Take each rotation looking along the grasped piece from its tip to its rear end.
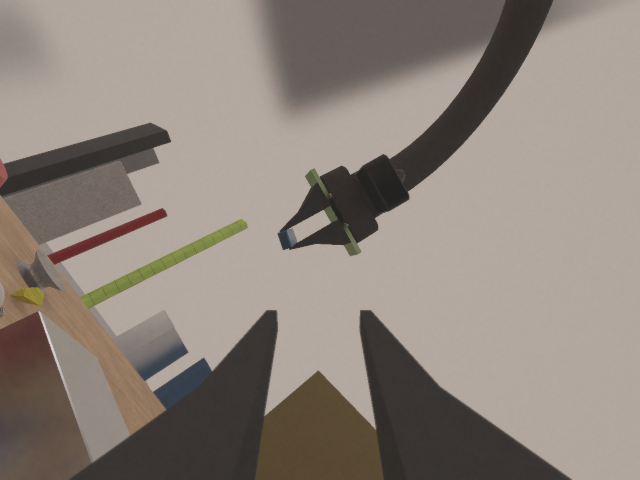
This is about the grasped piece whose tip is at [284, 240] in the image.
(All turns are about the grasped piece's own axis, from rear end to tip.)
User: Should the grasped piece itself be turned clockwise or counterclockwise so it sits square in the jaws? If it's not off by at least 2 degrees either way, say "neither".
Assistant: Counterclockwise
